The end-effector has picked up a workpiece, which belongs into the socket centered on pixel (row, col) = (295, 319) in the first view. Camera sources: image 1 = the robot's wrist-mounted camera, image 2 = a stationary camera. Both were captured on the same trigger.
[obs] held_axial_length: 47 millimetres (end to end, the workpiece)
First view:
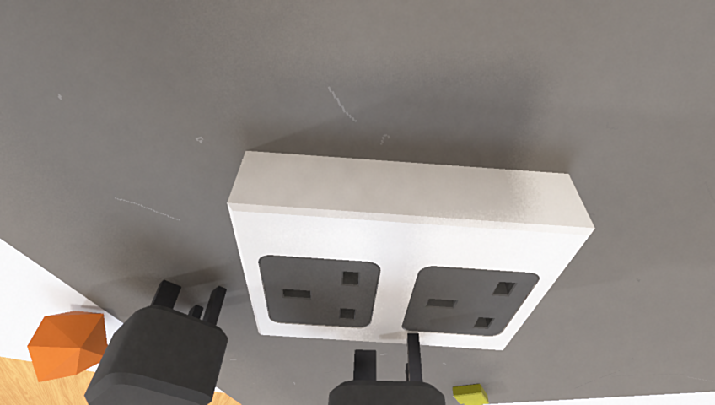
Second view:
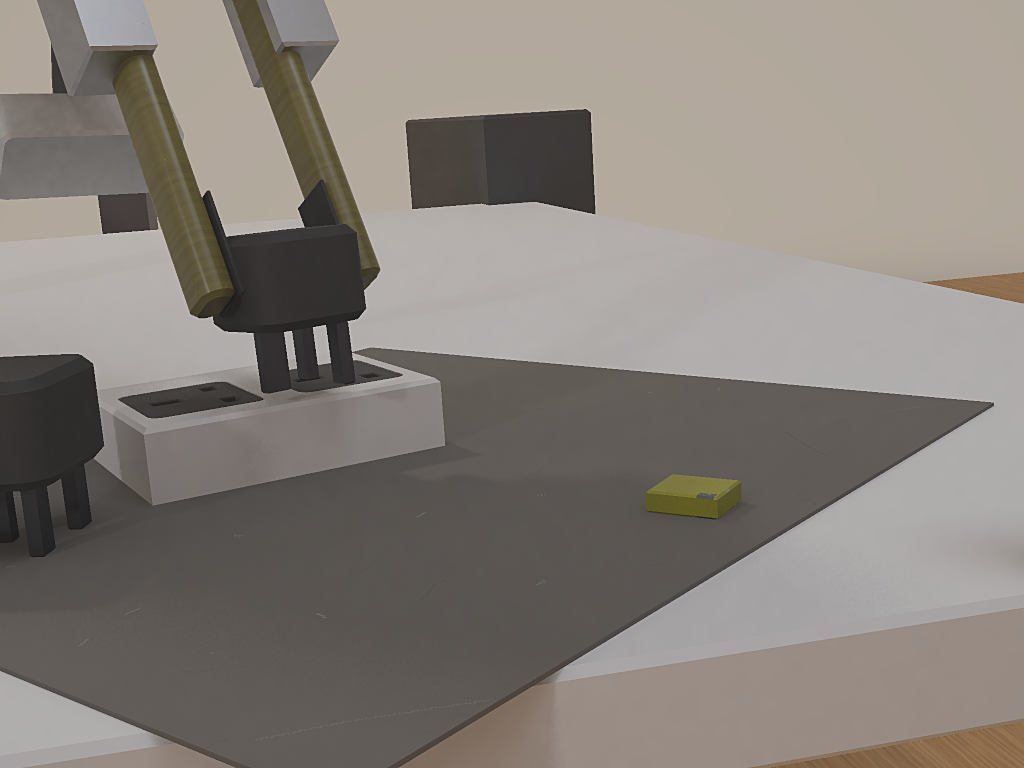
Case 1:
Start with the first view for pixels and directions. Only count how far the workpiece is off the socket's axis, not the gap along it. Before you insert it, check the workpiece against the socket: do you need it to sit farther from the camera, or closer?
Closer

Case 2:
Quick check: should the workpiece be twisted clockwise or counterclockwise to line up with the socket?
clockwise

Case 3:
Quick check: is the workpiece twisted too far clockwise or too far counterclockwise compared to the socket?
counterclockwise

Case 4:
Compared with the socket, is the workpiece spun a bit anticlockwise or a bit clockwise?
anticlockwise

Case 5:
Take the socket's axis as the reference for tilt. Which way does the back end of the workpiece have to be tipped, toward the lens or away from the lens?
Away from the lens

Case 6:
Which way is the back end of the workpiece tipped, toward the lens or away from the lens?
Toward the lens

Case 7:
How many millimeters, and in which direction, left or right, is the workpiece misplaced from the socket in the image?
24 mm, right
